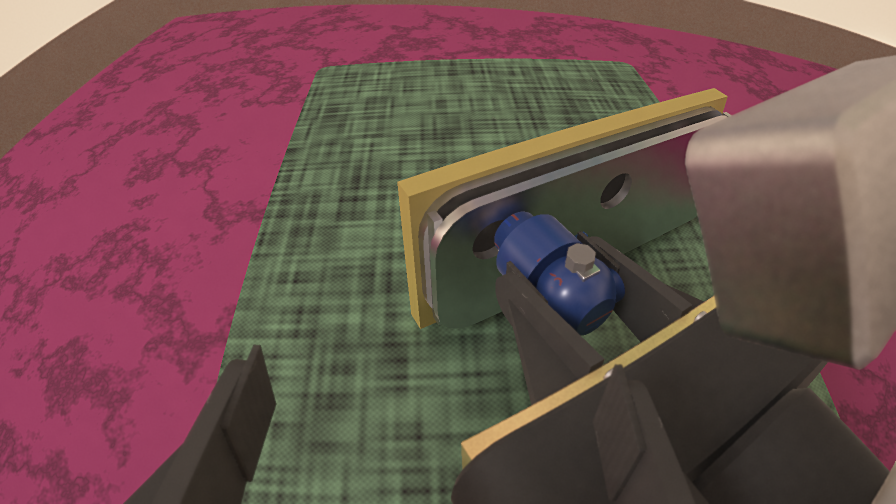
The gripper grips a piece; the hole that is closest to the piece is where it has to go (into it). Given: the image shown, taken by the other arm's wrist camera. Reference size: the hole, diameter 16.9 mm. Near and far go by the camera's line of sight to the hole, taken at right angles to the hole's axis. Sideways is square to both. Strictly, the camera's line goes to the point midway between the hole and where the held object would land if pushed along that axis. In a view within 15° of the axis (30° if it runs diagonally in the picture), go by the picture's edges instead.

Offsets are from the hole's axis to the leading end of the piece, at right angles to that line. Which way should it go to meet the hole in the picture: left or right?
Left
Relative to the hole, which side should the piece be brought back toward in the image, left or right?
Left
